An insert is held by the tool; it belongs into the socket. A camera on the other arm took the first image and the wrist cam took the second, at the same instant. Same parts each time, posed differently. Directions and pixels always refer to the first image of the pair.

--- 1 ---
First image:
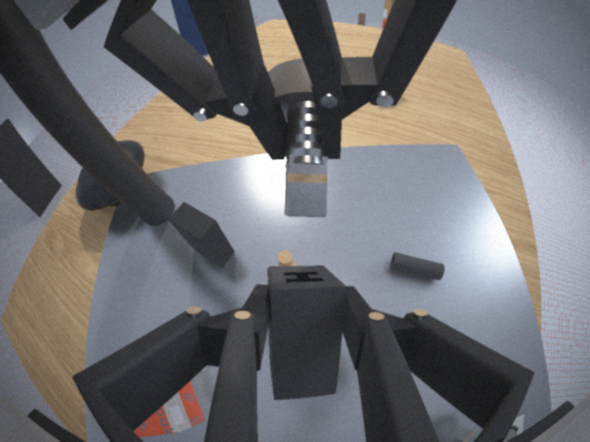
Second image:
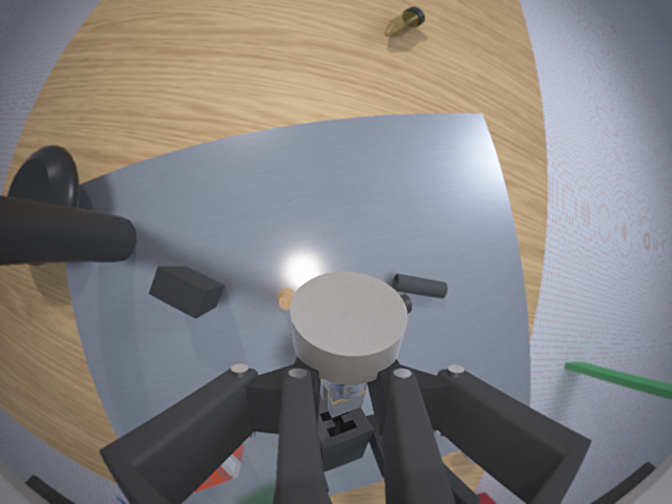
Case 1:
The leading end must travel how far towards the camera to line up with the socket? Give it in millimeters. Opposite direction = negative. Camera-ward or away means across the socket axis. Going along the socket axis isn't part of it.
-0.1
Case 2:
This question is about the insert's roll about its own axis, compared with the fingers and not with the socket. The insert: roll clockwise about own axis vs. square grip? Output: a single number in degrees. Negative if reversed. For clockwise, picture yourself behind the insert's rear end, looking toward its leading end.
-23.2
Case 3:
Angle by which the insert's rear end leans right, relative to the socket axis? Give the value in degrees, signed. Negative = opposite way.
0.2
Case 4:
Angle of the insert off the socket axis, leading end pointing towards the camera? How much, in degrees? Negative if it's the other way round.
0.2
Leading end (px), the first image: (304, 216)
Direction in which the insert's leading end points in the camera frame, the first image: [-0.02, 1.00, 0.04]
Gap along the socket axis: 23.9 mm

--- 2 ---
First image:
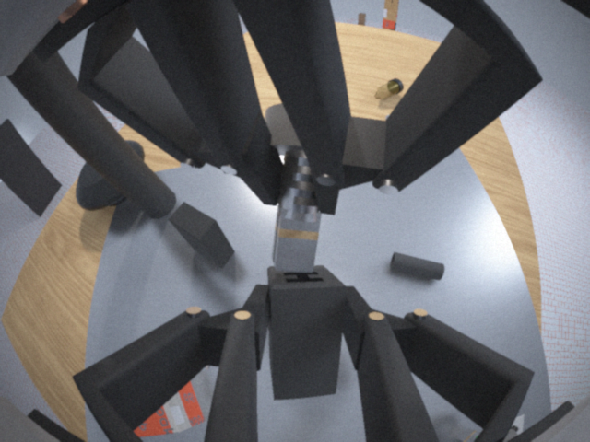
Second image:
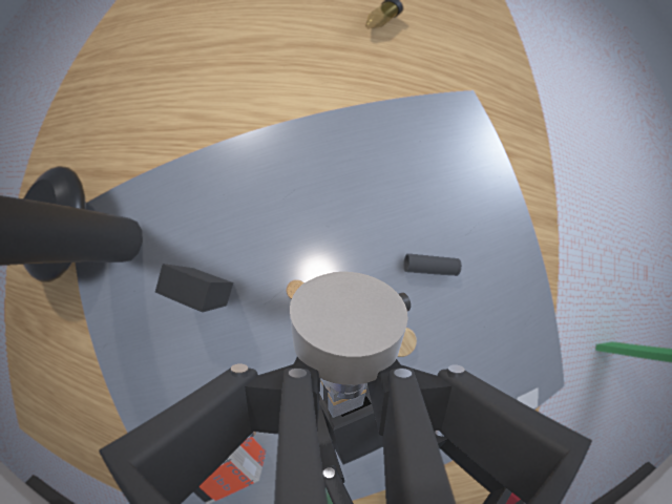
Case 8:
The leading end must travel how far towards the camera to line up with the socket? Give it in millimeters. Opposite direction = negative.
-2.0
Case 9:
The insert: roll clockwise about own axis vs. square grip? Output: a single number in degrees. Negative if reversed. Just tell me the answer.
-25.5
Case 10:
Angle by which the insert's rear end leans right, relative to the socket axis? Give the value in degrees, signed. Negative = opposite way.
6.3
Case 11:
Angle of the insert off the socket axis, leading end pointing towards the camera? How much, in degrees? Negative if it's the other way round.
-4.3
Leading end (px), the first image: (291, 265)
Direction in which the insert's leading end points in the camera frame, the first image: [-0.13, 0.98, 0.12]
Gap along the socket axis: 4.8 mm

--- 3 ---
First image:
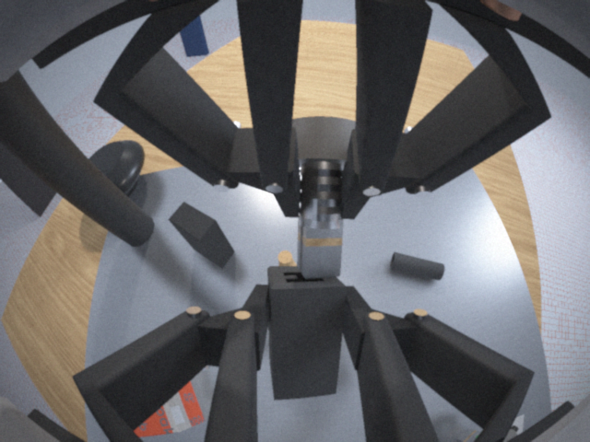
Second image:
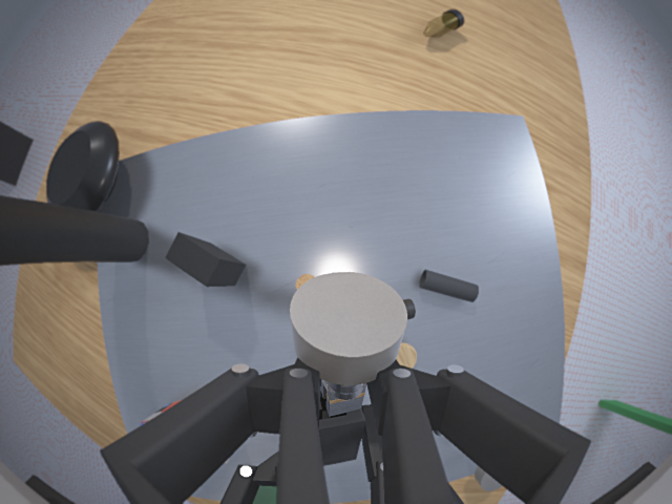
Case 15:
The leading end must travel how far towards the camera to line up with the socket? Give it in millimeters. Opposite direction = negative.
1.5
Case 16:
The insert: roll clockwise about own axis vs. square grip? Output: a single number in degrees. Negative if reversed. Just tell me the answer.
-16.1
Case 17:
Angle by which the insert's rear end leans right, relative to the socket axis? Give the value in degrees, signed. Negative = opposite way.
0.5
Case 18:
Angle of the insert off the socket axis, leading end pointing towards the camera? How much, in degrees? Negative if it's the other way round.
-3.3
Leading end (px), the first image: (317, 272)
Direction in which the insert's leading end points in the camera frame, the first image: [-0.02, 0.99, 0.11]
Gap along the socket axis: 1.5 mm
